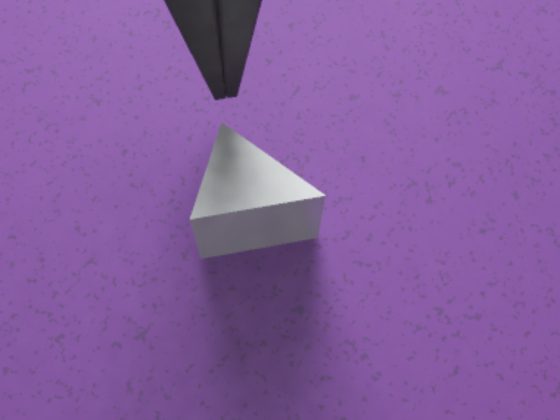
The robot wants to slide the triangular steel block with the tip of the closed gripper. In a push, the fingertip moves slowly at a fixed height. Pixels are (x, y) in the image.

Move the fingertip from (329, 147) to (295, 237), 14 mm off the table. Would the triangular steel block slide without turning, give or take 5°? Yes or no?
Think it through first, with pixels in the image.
In the image, it goes mostly down.
The center of mass is at (247, 201).
The push's line passes right of the center of mass.
Pushing down, right of the center of mass, turns it clockwise.
Answer: No
